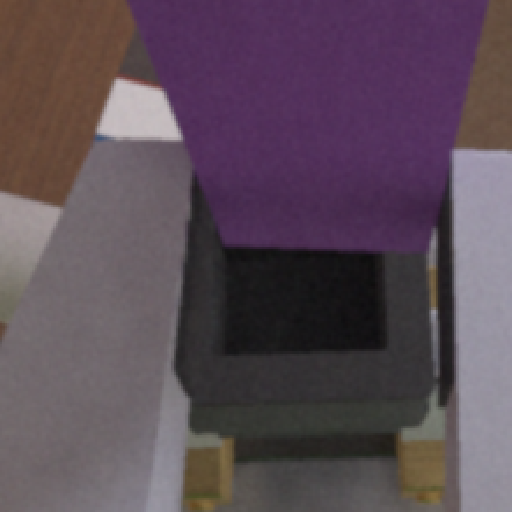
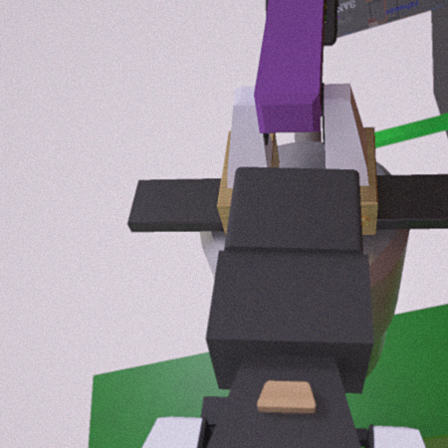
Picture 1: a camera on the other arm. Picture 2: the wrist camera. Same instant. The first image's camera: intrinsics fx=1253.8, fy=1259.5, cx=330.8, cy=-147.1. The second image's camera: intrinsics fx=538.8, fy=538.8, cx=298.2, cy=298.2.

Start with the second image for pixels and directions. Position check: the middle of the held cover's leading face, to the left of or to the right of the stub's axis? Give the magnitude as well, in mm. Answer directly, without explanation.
right, 4.3 mm
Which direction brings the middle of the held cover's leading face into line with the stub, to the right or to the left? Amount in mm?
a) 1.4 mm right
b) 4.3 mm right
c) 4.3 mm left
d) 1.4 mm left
c
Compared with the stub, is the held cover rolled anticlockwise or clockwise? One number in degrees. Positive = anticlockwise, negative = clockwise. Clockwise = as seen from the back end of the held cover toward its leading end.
-4
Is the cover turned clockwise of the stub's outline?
Yes.
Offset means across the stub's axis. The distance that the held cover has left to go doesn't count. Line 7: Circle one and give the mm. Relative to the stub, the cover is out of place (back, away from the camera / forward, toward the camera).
Back, away from the camera, 2.8 mm
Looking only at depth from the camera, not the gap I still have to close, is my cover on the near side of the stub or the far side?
It's on the far side.
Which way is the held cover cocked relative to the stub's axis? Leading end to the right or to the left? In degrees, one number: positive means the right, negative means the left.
-1
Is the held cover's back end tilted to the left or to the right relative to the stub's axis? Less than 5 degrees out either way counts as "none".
none
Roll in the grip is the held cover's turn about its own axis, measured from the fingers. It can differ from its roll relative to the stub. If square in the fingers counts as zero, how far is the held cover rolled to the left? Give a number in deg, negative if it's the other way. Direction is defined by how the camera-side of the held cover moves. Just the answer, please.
0
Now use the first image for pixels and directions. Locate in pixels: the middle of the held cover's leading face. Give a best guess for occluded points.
x=298, y=284
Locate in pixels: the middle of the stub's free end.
x=330, y=181
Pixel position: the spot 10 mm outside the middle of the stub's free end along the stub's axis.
x=331, y=209
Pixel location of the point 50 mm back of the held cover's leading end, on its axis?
x=306, y=353
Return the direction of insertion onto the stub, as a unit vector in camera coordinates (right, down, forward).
[-0.02, -0.49, -0.87]
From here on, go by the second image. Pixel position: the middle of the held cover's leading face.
x=297, y=204
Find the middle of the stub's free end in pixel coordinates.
x=287, y=118
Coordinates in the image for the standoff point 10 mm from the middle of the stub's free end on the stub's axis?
x=285, y=141
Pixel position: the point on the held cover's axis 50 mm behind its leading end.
x=288, y=390
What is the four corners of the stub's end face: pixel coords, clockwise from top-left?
x=261, y=105, x=311, y=103, x=313, y=130, x=265, y=132
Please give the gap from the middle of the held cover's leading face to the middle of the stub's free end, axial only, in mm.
29.7 mm
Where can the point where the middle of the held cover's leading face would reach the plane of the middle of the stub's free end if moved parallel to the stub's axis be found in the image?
x=302, y=128
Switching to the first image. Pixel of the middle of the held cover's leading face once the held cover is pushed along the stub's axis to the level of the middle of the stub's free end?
x=285, y=218
